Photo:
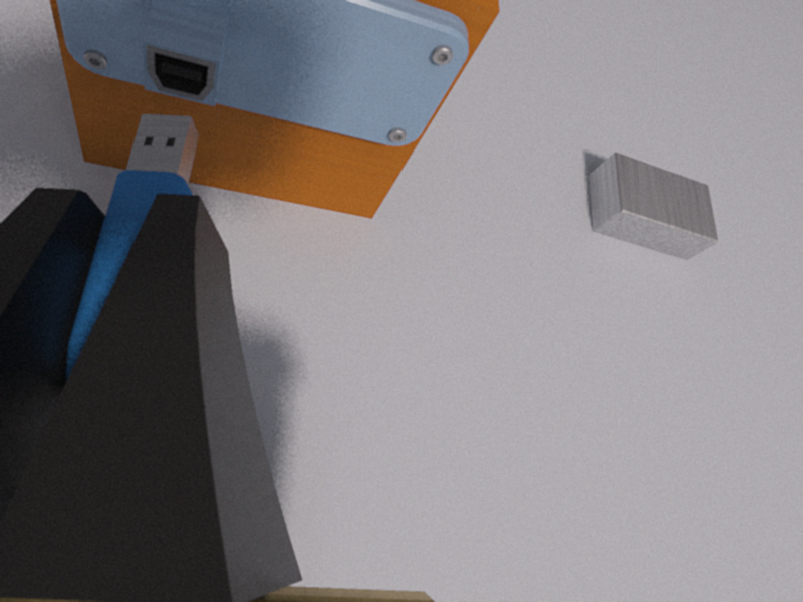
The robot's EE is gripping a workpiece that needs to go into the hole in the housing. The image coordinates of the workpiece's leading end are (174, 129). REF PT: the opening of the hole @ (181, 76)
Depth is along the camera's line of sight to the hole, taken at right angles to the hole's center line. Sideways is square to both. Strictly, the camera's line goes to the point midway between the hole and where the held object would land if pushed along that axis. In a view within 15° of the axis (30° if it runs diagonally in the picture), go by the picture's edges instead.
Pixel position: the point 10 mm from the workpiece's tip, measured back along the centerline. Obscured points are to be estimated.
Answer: (161, 177)

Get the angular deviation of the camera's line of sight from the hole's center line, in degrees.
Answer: 48 degrees

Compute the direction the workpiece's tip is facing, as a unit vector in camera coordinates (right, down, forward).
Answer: [0.04, -0.91, 0.40]

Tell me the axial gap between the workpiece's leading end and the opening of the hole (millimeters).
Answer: 7.9 mm

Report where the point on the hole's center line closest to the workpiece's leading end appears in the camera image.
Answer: (173, 112)

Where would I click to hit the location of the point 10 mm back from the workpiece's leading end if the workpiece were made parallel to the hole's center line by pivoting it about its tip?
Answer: (164, 177)

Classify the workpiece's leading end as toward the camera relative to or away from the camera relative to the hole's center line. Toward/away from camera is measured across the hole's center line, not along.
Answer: away

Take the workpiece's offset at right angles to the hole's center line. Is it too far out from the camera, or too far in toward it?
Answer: Too far out from the camera, 4.3 mm.

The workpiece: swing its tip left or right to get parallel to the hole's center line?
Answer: left

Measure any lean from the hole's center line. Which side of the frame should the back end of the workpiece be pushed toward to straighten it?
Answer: Right

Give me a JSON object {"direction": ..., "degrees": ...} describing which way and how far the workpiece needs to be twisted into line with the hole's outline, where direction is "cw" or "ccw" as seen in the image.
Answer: {"direction": "cw", "degrees": 19}

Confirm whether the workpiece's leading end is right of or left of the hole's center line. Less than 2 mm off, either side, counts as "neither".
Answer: neither
